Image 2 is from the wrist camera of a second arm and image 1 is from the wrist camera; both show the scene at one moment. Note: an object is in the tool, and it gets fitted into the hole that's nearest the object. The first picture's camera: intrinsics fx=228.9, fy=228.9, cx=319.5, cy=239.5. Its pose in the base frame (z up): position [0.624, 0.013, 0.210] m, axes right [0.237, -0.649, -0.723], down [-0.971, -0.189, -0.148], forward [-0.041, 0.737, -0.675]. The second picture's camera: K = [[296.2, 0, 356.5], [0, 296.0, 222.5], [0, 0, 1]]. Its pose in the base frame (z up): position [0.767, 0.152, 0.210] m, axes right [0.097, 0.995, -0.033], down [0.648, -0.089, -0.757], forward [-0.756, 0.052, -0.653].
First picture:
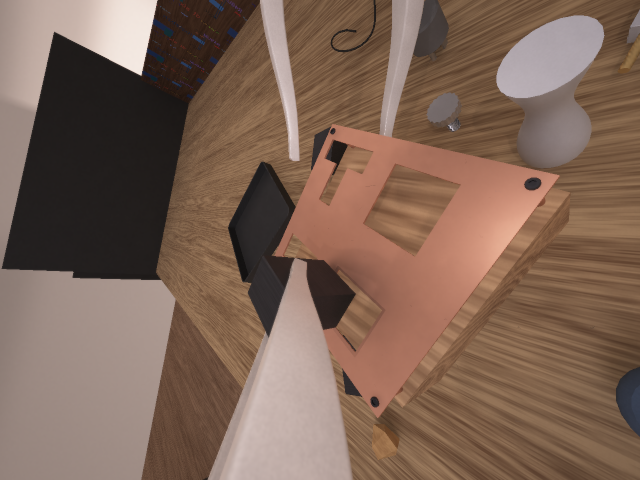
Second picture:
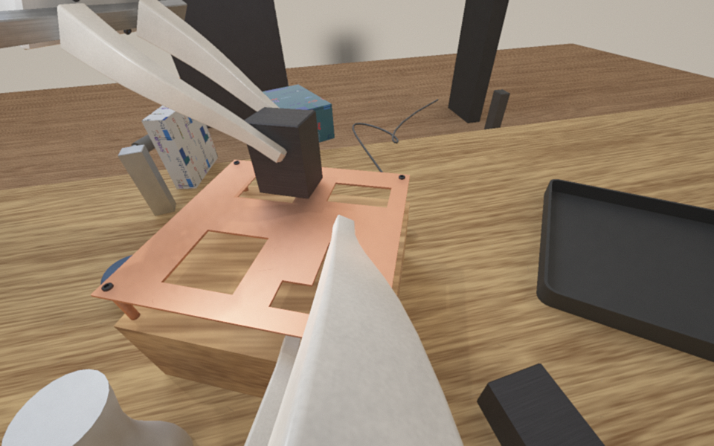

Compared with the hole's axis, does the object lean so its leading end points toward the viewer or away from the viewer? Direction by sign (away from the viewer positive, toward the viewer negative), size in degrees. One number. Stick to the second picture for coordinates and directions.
-2
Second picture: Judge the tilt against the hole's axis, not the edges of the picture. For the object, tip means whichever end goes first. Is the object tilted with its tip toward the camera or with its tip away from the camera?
It's tilted 2° with its tip toward the camera.
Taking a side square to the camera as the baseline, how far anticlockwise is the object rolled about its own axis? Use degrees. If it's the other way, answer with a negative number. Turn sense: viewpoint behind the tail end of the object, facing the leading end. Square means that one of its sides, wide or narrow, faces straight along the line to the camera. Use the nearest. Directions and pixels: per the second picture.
-29
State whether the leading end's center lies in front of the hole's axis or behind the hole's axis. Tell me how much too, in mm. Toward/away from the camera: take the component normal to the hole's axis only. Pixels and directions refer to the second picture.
in front, 8.6 mm
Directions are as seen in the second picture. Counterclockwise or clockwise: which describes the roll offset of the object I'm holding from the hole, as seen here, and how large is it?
Clockwise, 2°.
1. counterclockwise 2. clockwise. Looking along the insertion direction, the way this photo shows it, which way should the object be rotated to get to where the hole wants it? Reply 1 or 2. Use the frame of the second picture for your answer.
1
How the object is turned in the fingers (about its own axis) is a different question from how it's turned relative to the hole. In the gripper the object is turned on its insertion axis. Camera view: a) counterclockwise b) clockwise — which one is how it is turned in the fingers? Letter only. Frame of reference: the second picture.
b
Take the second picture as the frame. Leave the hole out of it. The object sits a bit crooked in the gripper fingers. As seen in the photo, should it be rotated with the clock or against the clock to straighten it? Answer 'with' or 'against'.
against
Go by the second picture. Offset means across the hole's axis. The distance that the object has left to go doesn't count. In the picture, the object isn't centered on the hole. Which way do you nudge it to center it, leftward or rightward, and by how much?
Leftward, 12.8 mm
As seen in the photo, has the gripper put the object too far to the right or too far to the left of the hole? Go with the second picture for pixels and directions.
It has put it too far to the right.
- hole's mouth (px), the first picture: [345, 308]
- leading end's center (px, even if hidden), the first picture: [330, 292]
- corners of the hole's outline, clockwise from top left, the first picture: [338, 269], [381, 310], [354, 352], [317, 306]
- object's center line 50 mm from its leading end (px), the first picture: [265, 295]
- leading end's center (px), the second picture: [292, 185]
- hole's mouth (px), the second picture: [274, 185]
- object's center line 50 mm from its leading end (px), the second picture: [279, 116]
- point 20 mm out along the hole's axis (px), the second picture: [267, 161]
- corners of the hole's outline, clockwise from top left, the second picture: [258, 171], [308, 176], [291, 201], [237, 195]
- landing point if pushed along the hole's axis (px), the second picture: [293, 188]
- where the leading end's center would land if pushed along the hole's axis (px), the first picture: [332, 292]
